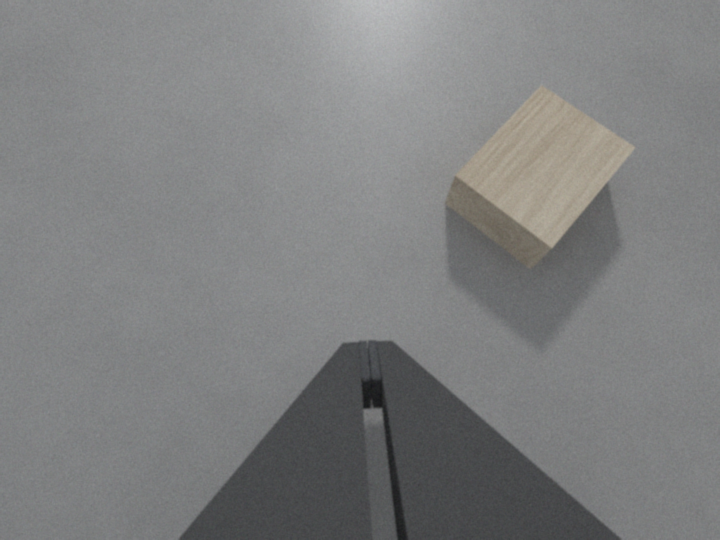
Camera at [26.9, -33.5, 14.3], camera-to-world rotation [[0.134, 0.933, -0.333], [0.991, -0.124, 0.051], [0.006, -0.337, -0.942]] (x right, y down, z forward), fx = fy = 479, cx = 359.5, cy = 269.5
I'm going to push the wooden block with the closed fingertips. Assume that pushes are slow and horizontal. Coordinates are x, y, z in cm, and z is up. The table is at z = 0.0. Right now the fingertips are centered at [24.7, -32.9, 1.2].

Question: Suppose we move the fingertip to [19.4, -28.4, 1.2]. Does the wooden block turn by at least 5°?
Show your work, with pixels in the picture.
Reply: The push goes from [367, 353] to [485, 167].
In the picture, it goes mostly up.
The center of mass is at [536, 176]. Projected to the push's height, it's at [539, 171].
The push's line passes left of the center of mass.
Pushing up, left of the center of mass, turns it clockwise.
Answer: Yes.
